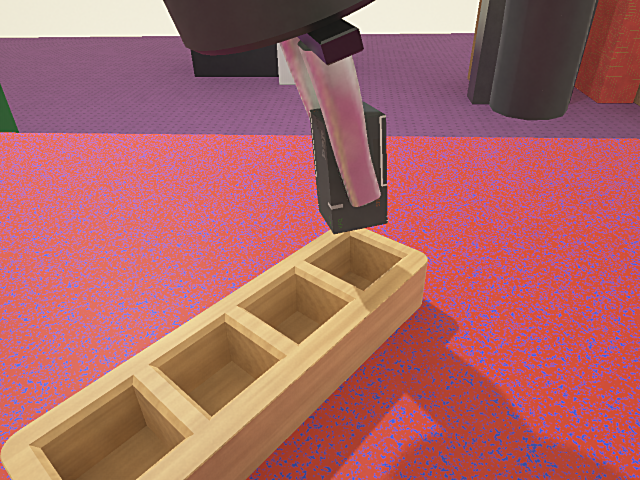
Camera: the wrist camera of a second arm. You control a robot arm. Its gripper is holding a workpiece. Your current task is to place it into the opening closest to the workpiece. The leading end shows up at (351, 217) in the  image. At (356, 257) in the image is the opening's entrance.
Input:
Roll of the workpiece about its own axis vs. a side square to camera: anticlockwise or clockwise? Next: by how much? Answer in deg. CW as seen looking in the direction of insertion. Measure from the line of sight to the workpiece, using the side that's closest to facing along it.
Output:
anticlockwise, 16.8 degrees
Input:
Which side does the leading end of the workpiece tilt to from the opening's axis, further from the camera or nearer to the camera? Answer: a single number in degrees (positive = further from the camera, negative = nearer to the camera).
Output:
-3.5
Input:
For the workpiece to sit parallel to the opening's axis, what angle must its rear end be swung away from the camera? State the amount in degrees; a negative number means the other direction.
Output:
-3.5
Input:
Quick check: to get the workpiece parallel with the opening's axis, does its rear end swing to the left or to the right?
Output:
right
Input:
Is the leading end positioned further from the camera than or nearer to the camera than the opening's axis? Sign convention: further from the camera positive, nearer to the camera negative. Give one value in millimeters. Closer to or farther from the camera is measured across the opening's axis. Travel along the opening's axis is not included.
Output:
-4
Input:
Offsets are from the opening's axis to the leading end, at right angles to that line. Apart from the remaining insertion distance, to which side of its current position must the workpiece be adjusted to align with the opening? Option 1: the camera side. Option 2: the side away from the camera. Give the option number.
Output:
2
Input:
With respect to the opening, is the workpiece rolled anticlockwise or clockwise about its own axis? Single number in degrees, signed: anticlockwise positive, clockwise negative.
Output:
-34.2
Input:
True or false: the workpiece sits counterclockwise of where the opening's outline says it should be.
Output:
False.
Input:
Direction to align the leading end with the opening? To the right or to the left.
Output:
right
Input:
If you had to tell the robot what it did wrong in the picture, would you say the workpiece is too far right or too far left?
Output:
I'd say it's too far left.
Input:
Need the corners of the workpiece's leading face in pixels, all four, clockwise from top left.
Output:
(320, 212), (367, 202), (386, 223), (334, 234)
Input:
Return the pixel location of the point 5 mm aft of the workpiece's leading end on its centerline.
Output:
(351, 207)
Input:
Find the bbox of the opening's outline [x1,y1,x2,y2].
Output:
[309, 232, 402, 287]
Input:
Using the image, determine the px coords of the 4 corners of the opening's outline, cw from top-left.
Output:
(309, 260), (350, 232), (402, 254), (363, 287)
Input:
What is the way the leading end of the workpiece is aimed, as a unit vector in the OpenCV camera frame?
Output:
[0.09, 0.87, 0.49]
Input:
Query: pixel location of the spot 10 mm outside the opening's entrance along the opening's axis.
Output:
(357, 239)
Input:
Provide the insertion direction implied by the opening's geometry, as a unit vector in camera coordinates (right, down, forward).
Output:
[0.02, 0.84, 0.55]
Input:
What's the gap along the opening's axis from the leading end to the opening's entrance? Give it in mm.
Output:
24 mm
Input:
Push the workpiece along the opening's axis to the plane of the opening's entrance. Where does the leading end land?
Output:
(350, 262)
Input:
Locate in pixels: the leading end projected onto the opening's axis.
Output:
(357, 213)
